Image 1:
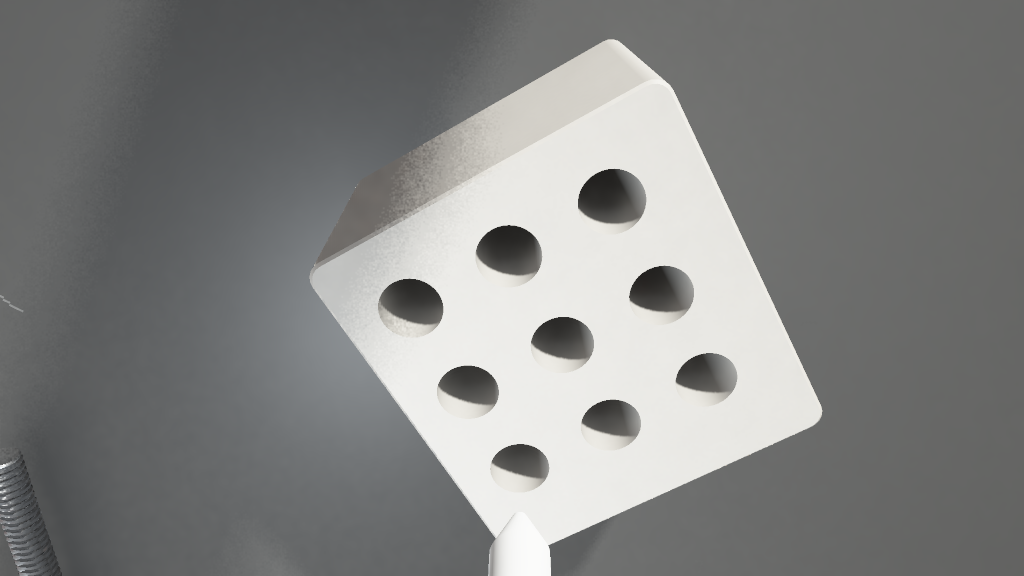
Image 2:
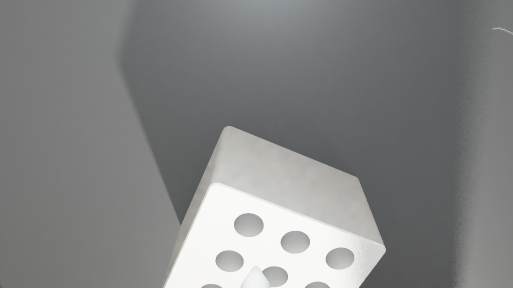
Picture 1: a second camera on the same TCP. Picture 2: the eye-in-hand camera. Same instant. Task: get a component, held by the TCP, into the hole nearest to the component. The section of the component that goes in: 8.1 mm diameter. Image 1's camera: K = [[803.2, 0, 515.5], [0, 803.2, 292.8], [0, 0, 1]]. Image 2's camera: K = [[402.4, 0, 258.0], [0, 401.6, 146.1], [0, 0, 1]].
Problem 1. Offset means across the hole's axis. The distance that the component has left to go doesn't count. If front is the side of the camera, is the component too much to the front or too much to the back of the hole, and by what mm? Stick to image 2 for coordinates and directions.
Too much to the back, 2.6 mm.

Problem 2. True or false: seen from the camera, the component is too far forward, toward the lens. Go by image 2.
False

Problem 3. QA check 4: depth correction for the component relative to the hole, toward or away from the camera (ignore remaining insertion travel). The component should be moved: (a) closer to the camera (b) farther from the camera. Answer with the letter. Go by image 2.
a

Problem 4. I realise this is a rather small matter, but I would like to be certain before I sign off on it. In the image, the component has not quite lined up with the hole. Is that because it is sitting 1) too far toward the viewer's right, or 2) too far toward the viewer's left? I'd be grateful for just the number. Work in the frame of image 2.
1

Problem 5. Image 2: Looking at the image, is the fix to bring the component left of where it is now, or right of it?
The fix is to bring it left.

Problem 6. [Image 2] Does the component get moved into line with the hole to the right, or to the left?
left
